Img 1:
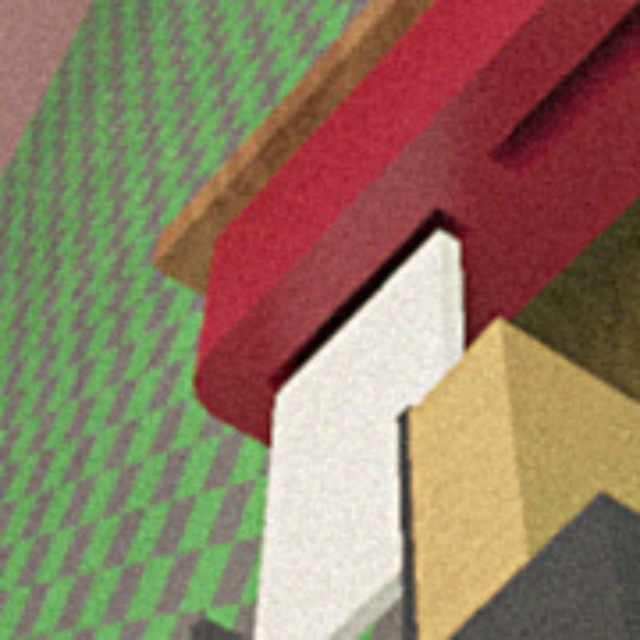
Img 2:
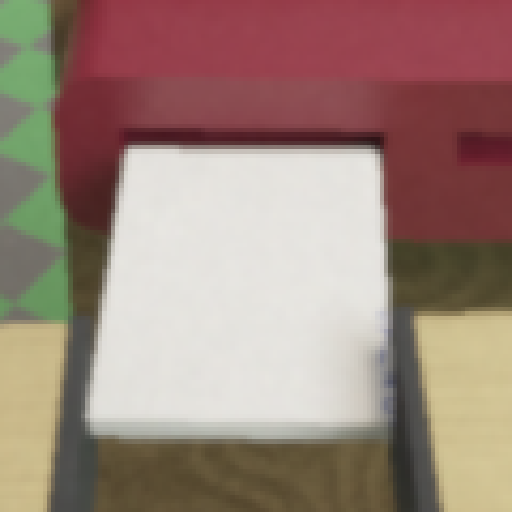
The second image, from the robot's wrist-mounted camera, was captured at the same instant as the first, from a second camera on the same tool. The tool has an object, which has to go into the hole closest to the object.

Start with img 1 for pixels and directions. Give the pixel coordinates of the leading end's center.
(365, 320)

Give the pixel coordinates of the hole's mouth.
(365, 307)

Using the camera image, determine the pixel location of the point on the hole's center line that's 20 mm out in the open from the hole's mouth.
(359, 479)

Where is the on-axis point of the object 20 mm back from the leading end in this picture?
(360, 494)

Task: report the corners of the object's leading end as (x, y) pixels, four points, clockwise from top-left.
(439, 229), (458, 241), (296, 405), (277, 394)

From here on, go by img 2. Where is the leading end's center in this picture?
(252, 158)

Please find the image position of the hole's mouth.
(251, 146)

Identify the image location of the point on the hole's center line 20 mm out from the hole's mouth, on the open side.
(243, 299)

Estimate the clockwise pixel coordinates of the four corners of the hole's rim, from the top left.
(118, 127), (385, 131), (384, 164), (120, 160)

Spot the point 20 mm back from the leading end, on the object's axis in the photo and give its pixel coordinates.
(245, 314)

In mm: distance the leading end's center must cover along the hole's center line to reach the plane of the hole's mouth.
1.8 mm

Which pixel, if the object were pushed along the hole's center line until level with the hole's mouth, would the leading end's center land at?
(253, 146)

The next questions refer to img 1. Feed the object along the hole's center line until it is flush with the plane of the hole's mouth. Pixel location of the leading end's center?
(366, 306)
